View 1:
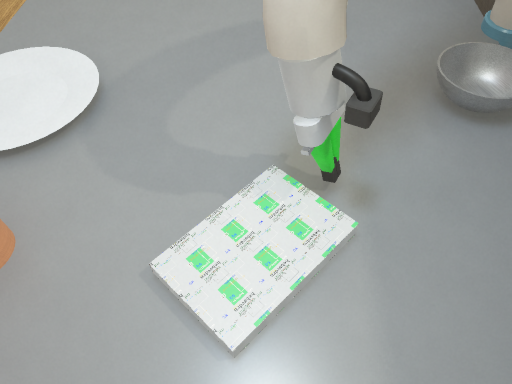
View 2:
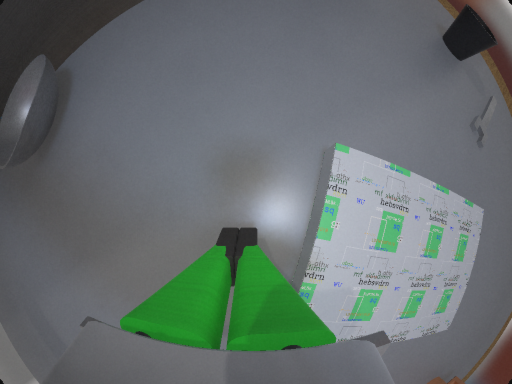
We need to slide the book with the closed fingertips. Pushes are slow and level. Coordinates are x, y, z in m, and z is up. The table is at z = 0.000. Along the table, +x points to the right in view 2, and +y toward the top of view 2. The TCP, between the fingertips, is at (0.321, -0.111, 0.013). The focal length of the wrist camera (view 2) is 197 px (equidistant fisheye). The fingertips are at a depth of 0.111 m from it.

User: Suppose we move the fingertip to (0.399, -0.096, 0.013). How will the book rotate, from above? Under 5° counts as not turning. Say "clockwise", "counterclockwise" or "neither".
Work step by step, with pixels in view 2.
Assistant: The push goes from (240, 240) to (364, 212).
In view 2, it goes mostly right.
The center of mass is at (414, 266).
The push's line passes above the center of mass.
Pushing right, above the center of mass, turns it clockwise.
Answer: clockwise
